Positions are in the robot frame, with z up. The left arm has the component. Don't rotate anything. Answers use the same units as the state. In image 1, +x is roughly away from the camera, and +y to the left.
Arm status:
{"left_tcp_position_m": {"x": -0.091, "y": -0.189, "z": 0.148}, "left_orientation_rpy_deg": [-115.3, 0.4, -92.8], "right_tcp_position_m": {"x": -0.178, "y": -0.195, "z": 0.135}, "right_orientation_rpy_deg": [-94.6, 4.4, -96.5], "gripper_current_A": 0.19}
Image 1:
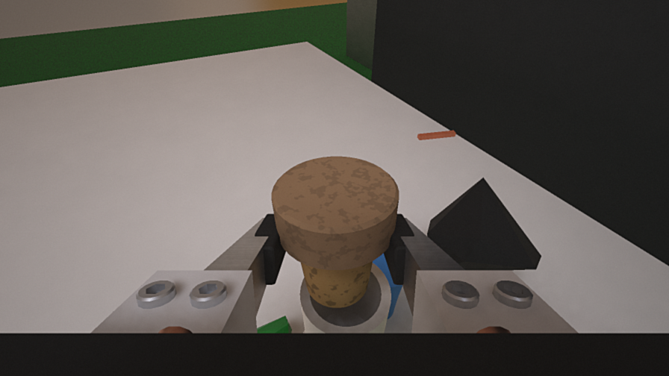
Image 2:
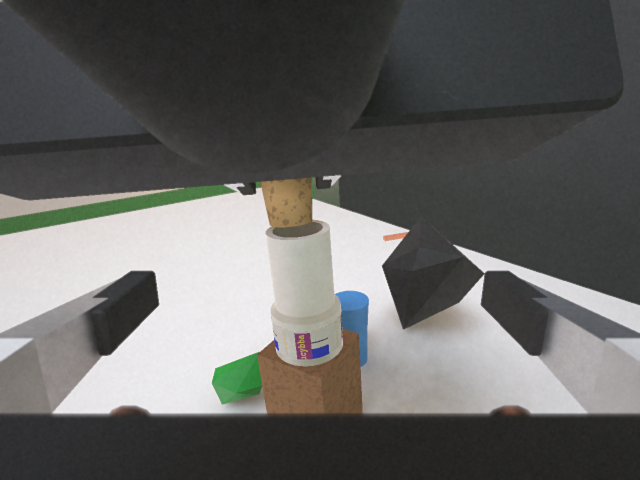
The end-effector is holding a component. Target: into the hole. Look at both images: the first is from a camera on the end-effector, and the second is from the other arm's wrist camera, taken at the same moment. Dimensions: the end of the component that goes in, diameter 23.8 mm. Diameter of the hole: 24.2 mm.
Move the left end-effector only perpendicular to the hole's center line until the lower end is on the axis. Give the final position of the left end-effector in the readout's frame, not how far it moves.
{"x": -0.094, "y": -0.192, "z": 0.148}
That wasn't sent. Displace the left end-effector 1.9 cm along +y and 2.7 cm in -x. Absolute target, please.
{"x": -0.118, "y": -0.170, "z": 0.148}
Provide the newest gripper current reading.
0.19 A
